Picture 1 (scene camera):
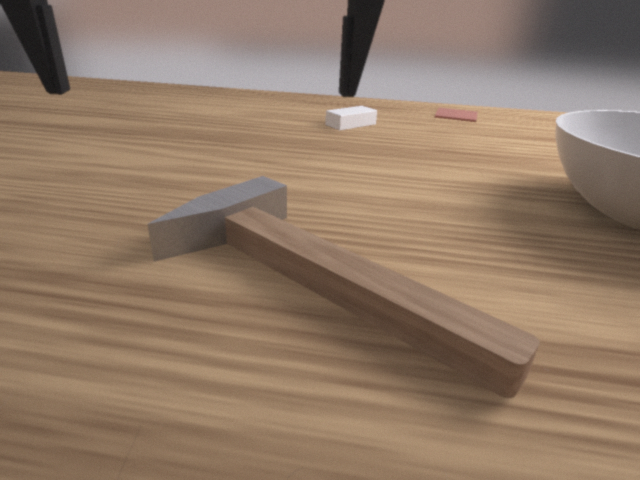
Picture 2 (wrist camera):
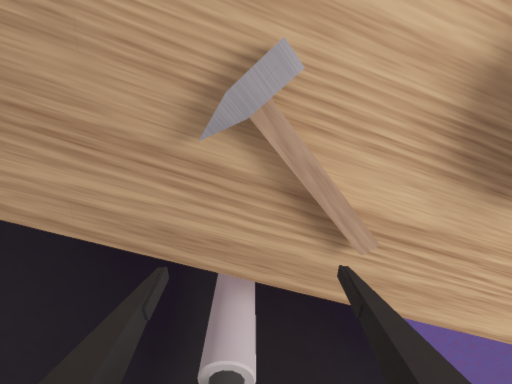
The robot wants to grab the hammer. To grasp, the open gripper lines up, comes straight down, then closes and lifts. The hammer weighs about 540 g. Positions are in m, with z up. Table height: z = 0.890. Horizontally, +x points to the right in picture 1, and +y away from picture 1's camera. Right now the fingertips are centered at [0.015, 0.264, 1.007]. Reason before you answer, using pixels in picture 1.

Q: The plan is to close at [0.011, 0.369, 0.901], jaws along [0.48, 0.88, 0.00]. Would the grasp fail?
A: Open fingertips: [197, 248] and [287, 193]
Their height above the table: 0.011 m
Way in: clear.
The fingers overlap it by 0.016 m from their tips.
Width at the pads: 0.068 m
Once gripped, the pads press on it about 15° from head-on.
Weight: about 540 g
Center of mass: [242, 219], 0.005 m horizontally from the middle of where it's gripped
The pads can hold that.
Answer: No.
